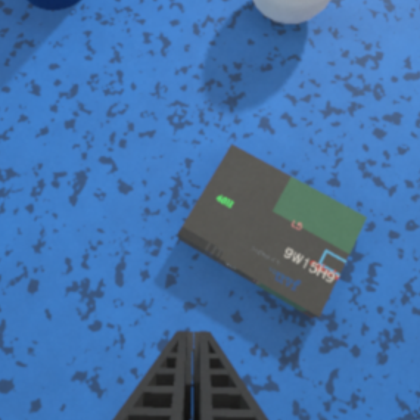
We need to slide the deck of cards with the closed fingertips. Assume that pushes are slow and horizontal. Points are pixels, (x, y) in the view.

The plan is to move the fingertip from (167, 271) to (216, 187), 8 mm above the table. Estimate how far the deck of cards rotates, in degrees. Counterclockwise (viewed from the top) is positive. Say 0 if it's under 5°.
-36
